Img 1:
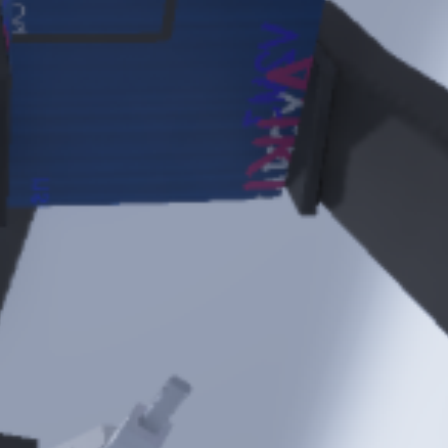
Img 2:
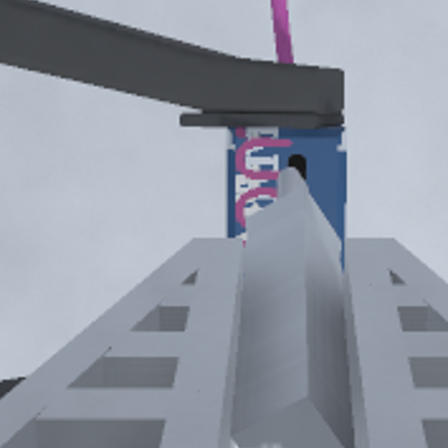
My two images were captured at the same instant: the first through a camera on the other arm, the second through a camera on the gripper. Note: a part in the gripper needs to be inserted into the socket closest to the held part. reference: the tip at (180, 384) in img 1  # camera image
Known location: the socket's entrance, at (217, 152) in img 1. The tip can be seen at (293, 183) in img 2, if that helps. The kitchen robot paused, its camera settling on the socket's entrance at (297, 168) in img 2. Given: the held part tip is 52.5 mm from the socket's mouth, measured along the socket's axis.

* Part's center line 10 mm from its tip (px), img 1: (154, 417)
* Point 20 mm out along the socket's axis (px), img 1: (198, 251)
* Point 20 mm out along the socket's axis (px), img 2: (296, 178)
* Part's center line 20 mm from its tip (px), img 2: (293, 264)
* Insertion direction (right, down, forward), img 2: [0.01, -0.03, 1.00]
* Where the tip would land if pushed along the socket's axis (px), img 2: (295, 157)
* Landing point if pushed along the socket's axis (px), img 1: (229, 153)
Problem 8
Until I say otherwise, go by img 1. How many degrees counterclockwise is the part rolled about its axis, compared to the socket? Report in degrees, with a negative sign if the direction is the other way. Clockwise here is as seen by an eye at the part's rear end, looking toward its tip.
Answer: 32
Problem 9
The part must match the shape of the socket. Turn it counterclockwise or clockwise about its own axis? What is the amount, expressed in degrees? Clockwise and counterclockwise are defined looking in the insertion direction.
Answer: 32° clockwise
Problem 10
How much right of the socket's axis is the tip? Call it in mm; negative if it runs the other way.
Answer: 1.7
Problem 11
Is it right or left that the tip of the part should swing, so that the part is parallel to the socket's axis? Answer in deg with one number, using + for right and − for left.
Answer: -18
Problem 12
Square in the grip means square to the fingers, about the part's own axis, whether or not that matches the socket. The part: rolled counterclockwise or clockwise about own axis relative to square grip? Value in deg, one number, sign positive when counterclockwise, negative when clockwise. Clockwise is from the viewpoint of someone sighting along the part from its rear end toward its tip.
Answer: 31
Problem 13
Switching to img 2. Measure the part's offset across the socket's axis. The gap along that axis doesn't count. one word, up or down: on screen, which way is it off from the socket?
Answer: up
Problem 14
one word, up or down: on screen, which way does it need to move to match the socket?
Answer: down
